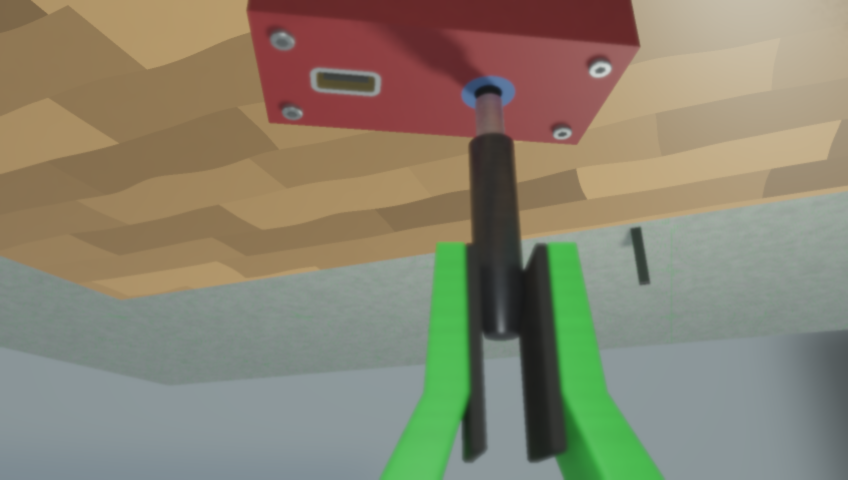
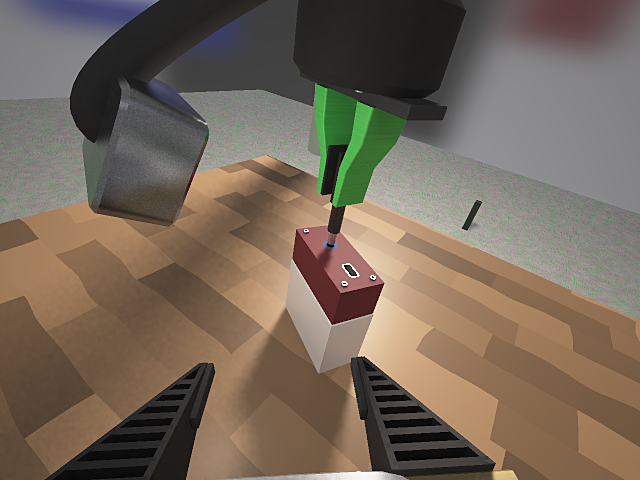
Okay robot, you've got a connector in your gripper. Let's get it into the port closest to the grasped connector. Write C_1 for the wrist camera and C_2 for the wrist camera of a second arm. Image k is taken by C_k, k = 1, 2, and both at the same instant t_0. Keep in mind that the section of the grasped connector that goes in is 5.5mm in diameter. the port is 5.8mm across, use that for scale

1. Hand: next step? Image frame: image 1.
It's lined up and straight, so guide it straight in.
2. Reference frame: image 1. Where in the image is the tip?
[488, 99]
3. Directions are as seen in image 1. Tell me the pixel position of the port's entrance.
[488, 93]
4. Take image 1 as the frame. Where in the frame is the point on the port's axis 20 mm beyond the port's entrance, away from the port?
[493, 180]
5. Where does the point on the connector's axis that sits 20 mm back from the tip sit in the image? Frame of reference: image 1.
[493, 186]
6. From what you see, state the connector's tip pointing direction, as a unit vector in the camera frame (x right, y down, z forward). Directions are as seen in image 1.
[0.00, -0.91, 0.41]
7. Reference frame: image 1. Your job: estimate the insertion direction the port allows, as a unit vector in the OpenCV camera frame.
[0.00, -0.91, 0.41]
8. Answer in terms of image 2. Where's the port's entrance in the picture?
[330, 245]
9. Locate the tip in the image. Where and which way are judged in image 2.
[330, 243]
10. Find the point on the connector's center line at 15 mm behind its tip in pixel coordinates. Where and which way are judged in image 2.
[334, 225]
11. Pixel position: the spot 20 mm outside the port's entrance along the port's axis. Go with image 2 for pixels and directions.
[335, 220]
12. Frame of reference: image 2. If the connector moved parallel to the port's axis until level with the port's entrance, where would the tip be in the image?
[330, 245]
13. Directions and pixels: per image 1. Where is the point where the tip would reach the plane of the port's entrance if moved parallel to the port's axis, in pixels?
[488, 93]
